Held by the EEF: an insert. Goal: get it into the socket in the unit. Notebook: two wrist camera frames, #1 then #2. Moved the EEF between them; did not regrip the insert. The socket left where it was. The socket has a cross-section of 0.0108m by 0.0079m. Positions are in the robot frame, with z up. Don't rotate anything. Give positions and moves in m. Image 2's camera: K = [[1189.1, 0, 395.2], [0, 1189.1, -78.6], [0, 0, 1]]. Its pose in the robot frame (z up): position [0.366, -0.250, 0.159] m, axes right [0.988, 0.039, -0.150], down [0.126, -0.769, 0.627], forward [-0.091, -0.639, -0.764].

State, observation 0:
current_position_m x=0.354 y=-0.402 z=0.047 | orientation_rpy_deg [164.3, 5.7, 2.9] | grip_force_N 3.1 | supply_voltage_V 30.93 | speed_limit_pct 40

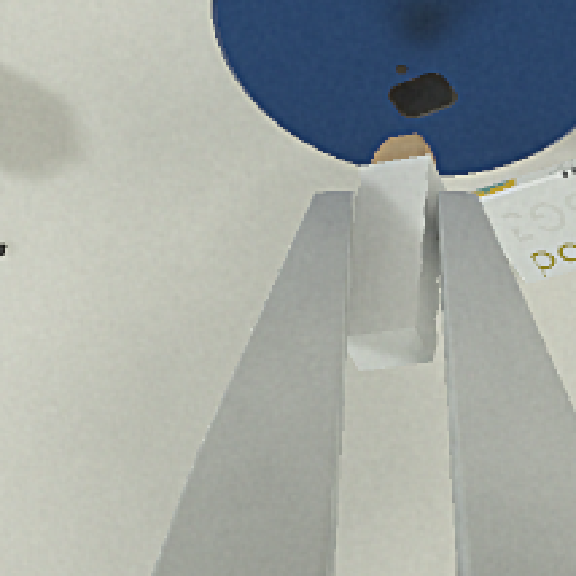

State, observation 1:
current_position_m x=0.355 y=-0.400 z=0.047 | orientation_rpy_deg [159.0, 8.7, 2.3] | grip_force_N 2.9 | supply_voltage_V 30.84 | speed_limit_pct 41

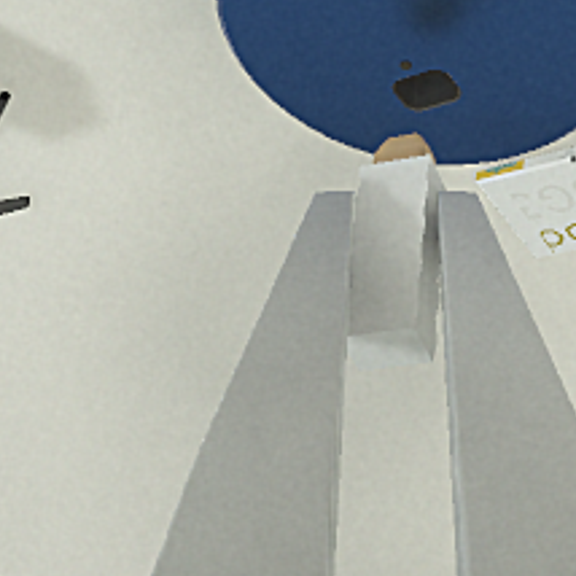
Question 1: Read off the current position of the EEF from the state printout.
x=0.355 y=-0.400 z=0.047
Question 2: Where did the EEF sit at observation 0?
x=0.354 y=-0.402 z=0.047
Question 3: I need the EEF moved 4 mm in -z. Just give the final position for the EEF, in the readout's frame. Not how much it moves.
x=0.355 y=-0.400 z=0.043
